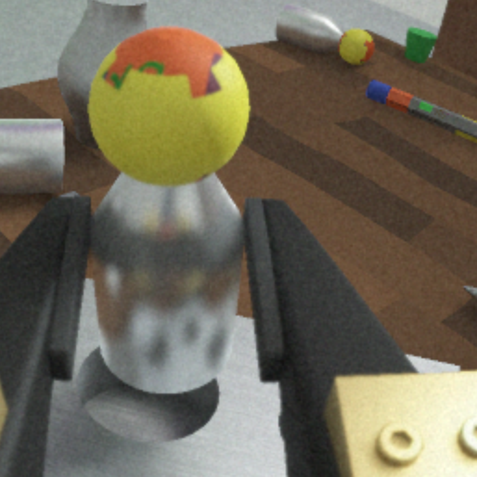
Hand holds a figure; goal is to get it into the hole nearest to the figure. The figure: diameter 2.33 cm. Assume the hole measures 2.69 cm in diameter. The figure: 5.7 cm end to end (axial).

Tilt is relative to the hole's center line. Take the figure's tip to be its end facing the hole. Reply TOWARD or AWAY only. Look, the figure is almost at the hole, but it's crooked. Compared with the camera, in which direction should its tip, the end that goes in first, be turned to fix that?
TOWARD
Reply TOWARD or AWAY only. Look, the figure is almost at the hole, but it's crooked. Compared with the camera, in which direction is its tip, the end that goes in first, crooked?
AWAY
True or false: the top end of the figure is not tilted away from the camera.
True
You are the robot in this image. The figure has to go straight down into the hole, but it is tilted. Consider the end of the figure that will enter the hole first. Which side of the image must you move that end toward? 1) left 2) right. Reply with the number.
1
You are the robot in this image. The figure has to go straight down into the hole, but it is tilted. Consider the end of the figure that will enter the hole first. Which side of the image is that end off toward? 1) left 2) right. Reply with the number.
2
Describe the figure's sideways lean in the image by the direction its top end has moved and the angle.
Left, 7°
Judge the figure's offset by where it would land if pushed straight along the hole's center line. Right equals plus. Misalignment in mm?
1.7 mm
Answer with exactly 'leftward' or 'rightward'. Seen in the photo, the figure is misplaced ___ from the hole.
rightward
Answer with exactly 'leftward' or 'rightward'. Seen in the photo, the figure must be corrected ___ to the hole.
leftward
